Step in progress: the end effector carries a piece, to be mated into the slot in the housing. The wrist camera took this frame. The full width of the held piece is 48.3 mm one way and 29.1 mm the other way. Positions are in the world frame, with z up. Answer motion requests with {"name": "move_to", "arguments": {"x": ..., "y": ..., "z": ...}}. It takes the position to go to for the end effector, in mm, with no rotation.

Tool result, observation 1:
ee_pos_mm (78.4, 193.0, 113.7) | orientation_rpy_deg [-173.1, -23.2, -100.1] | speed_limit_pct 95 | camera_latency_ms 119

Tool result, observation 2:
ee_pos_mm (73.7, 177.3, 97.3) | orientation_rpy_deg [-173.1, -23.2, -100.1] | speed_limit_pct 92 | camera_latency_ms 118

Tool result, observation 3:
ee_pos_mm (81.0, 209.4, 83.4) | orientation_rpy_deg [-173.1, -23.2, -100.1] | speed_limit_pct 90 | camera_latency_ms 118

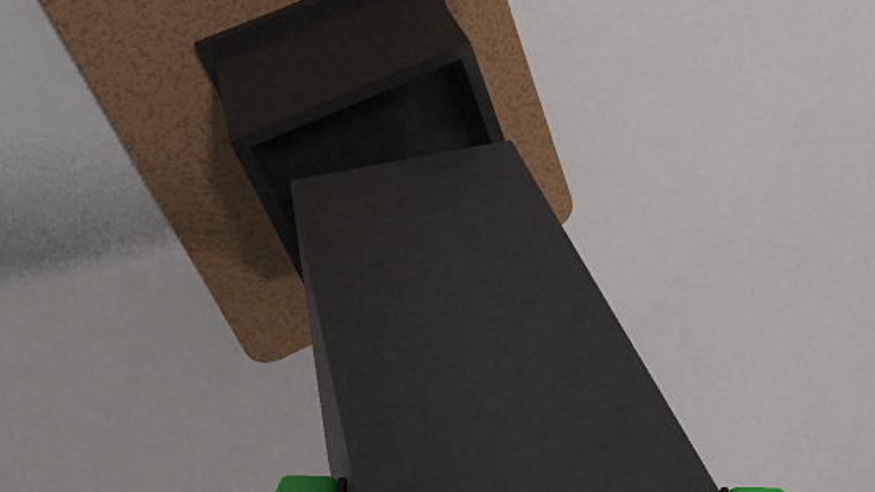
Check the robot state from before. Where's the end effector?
(81.0, 209.4, 83.4)

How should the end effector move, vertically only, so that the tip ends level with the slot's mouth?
{"name": "move_to", "arguments": {"x": 81.0, "y": 209.4, "z": 75.8}}

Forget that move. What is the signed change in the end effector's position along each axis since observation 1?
(2.6, 16.4, -30.3)

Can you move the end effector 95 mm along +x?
{"name": "move_to", "arguments": {"x": 176.0, "y": 209.4, "z": 83.4}}
